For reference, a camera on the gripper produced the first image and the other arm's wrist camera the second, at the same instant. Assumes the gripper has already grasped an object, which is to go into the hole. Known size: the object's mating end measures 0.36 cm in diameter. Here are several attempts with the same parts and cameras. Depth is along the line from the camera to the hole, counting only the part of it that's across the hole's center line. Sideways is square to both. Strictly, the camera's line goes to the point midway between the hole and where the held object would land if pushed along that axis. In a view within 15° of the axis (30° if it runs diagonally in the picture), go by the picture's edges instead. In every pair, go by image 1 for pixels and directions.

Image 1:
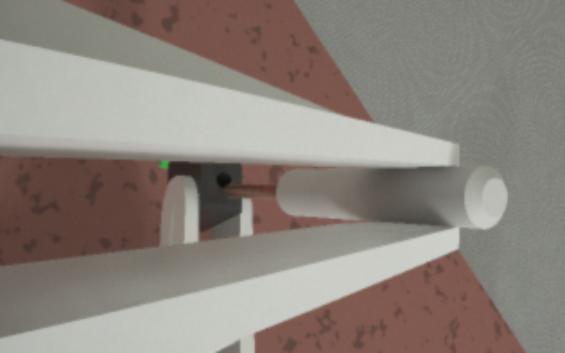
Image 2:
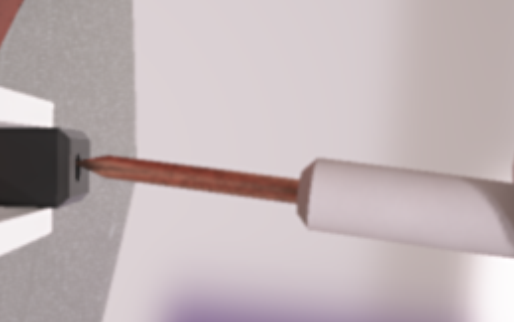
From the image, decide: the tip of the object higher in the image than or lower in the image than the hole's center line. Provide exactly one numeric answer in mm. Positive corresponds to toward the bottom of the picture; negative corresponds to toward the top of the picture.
2
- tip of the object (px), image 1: (221, 190)
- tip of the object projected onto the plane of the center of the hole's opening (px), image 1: (220, 190)
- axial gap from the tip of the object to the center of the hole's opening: 0 mm

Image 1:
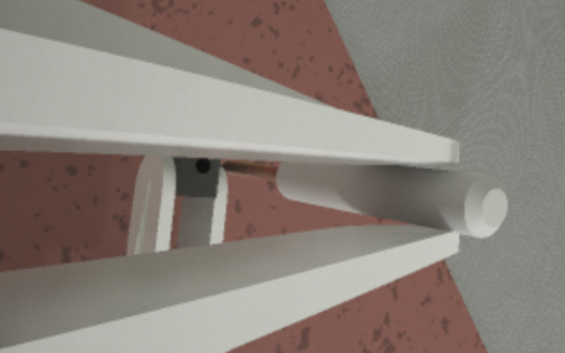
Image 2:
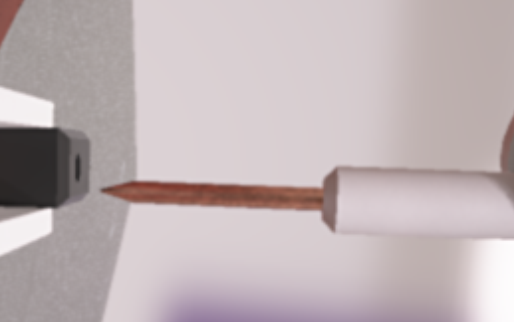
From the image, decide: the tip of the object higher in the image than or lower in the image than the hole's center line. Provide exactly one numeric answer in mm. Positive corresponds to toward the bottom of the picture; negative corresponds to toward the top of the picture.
0
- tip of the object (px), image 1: (221, 165)
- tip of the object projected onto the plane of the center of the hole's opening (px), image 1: (215, 165)
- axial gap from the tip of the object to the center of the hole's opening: 4 mm

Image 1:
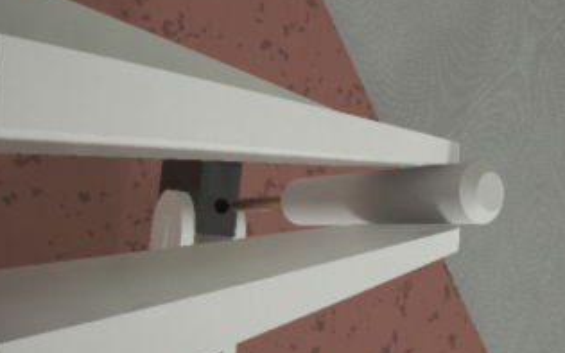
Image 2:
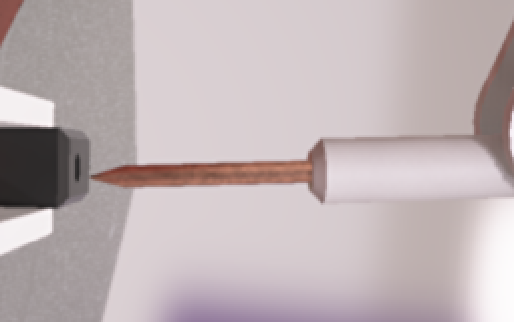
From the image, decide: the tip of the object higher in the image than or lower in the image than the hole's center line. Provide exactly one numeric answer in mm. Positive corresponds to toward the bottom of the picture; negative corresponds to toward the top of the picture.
0
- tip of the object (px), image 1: (230, 205)
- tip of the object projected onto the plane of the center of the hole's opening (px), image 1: (226, 205)
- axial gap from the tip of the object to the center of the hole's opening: 2 mm
